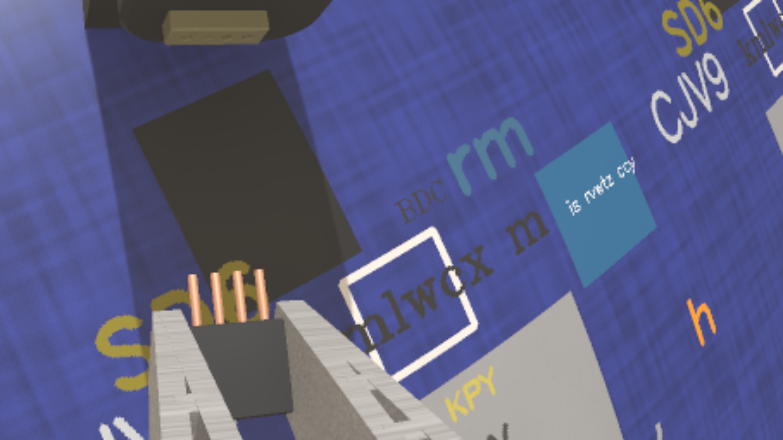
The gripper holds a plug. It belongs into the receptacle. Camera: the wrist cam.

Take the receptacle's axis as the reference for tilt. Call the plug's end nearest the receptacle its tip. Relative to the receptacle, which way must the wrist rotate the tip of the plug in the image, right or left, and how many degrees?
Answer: Right, 2 degrees
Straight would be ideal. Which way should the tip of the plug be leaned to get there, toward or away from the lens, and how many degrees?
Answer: Toward the lens, 6°
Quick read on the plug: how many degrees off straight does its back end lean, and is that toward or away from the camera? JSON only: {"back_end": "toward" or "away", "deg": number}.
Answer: {"back_end": "toward", "deg": 6}
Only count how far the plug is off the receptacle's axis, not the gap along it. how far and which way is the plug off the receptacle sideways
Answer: 3 mm left
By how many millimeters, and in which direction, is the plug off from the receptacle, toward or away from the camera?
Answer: 3 mm toward the camera
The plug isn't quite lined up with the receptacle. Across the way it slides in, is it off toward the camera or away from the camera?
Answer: toward
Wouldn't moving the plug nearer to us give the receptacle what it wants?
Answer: No
